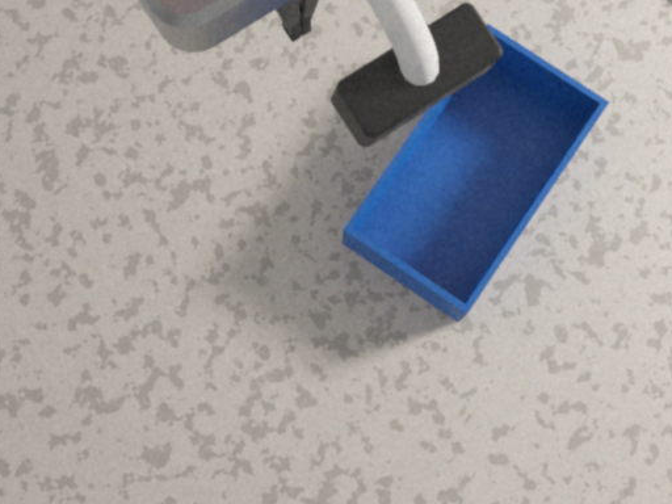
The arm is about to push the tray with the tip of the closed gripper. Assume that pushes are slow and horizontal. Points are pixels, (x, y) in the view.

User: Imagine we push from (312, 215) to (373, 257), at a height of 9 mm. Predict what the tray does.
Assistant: It slides, and turns counterclockwise by about 15° (seen from above).
